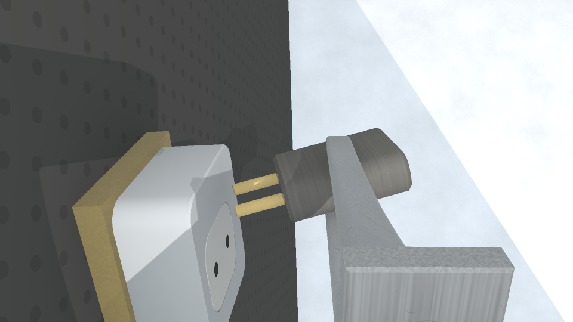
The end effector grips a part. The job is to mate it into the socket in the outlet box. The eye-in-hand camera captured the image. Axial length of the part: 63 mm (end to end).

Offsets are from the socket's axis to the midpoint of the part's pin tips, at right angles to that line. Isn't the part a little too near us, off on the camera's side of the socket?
Yes

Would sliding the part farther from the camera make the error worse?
No

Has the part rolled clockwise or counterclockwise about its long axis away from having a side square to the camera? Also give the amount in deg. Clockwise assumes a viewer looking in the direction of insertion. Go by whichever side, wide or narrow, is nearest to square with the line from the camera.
Counterclockwise, 25°

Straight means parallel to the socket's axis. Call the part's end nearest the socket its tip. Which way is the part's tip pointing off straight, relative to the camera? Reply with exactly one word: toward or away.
toward

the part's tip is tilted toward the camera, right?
yes

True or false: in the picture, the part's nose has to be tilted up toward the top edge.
True

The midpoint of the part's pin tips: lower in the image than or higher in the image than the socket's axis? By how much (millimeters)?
Higher, 20.2 mm

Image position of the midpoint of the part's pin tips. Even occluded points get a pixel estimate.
[234, 200]

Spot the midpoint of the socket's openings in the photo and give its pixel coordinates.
[222, 254]

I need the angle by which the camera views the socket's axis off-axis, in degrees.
75°

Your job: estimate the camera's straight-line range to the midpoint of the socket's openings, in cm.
20.9 cm

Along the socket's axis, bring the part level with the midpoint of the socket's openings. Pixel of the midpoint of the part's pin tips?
[218, 201]

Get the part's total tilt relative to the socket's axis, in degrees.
16°
